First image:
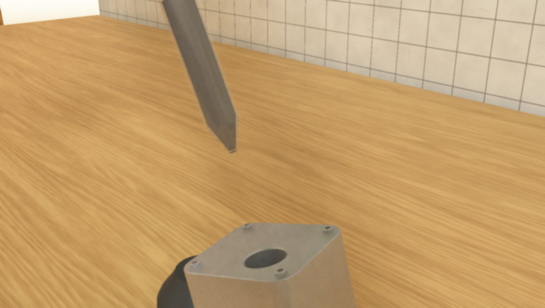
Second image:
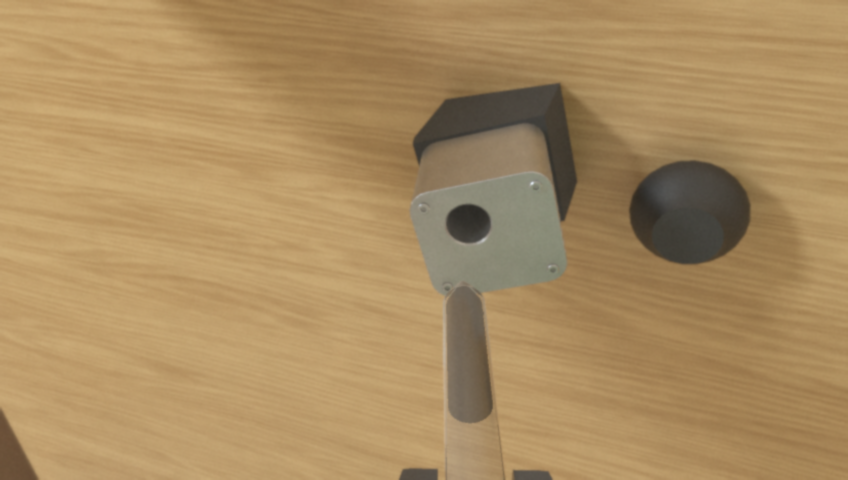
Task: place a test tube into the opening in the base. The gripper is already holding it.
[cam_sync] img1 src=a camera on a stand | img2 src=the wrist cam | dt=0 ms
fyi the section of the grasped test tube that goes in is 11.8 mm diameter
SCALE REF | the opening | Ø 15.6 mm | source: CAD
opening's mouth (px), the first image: [264, 257]
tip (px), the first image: [233, 151]
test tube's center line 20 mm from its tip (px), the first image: [212, 95]
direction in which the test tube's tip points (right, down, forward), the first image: [0.32, 0.92, 0.23]
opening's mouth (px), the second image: [468, 225]
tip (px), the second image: [462, 285]
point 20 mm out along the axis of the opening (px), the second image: [466, 255]
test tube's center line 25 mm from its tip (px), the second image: [465, 333]
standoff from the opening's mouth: 40.6 mm
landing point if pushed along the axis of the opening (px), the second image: [467, 218]
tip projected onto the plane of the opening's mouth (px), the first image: [260, 260]
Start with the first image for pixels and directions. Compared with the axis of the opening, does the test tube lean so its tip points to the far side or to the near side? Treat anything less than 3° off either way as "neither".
neither
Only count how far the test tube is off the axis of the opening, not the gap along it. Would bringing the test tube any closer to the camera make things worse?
Yes
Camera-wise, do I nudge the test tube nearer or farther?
farther
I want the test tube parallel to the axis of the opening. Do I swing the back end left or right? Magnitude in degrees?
6° right
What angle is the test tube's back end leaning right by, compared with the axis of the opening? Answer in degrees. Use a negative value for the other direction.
-6
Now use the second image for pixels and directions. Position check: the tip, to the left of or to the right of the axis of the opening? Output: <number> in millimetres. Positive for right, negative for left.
-0.5
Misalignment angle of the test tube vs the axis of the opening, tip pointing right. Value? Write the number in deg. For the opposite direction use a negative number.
-4
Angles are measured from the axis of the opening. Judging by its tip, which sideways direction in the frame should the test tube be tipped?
Right
